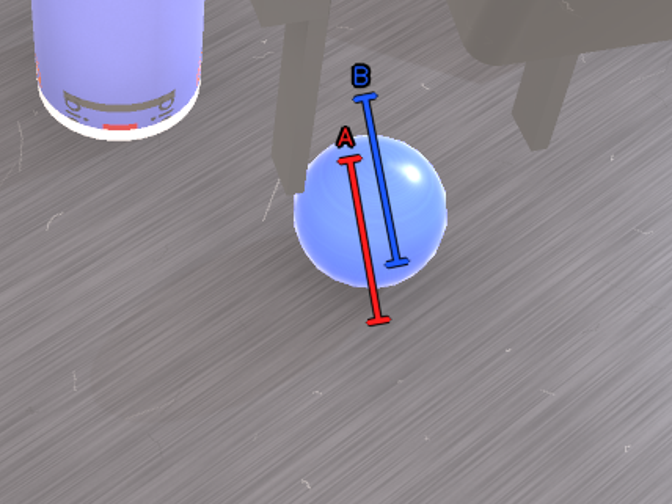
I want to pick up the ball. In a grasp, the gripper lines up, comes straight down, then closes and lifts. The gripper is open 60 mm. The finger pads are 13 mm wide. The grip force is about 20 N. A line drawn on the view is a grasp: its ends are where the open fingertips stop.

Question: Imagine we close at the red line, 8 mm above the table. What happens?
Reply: It's held firmly, and lifts cleanly.
